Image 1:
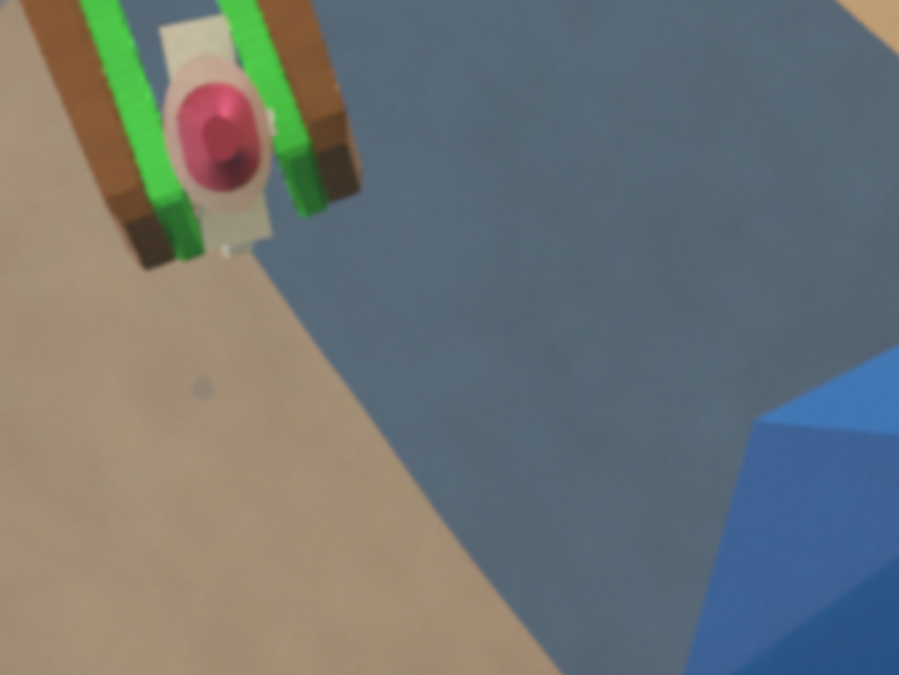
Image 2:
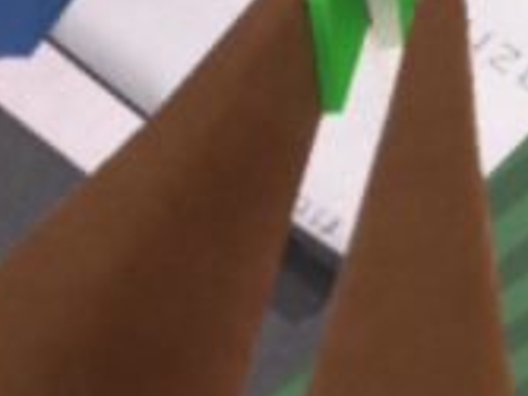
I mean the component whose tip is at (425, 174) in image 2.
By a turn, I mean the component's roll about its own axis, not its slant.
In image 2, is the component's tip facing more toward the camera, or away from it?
Away

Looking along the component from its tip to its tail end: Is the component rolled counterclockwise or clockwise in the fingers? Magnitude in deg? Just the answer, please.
9° clockwise
